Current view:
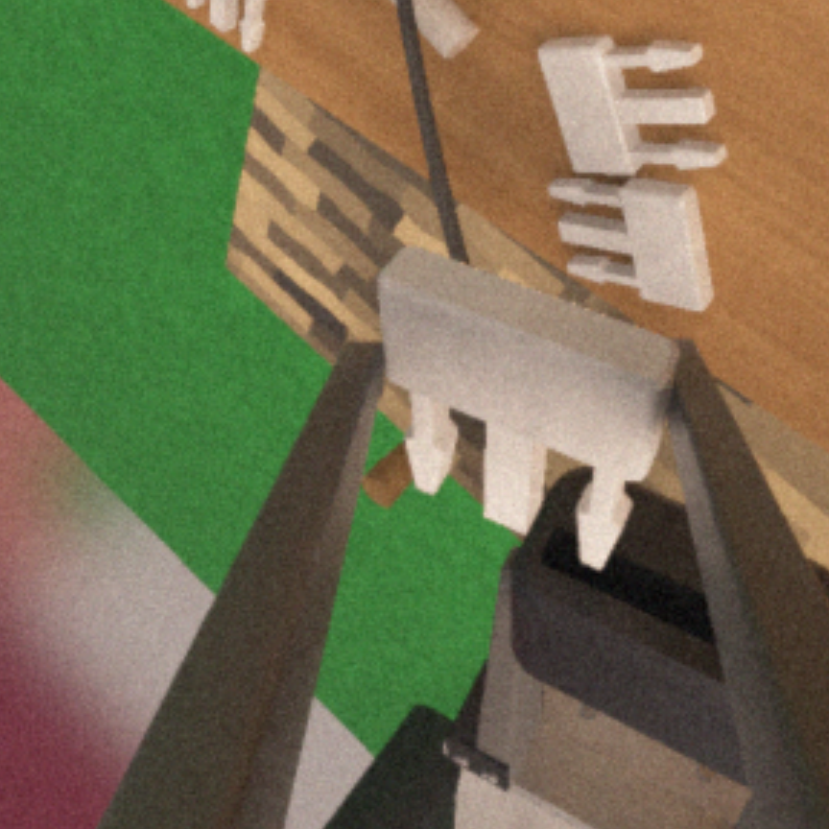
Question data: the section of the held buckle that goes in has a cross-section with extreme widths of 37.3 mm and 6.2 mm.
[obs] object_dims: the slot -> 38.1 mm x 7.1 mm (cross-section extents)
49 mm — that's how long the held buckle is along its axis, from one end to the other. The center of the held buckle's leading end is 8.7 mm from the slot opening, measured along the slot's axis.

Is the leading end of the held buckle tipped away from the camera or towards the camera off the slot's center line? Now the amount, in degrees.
Towards, 3 degrees
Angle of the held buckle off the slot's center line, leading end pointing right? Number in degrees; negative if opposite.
-1
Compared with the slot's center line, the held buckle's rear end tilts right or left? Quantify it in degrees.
Right, 1 degree
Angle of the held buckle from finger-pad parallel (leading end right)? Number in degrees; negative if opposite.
-2
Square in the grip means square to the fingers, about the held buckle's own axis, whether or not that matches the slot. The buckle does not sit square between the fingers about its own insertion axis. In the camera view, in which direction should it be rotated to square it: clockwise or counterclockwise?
Counterclockwise
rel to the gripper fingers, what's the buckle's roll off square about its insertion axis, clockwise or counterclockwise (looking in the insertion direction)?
clockwise
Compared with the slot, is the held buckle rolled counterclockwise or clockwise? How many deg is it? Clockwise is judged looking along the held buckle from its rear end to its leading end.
Counterclockwise, 1 degree
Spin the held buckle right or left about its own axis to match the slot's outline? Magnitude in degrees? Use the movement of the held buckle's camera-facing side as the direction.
Left, 1 degree
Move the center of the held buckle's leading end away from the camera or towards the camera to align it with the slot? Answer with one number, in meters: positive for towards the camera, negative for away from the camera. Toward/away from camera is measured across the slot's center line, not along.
0.0062
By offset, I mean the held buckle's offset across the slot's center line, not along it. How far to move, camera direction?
6.2 mm toward the camera.
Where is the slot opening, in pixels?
(652, 592)
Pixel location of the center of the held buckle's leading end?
(513, 511)
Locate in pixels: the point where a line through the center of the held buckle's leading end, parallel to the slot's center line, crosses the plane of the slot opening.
(513, 537)
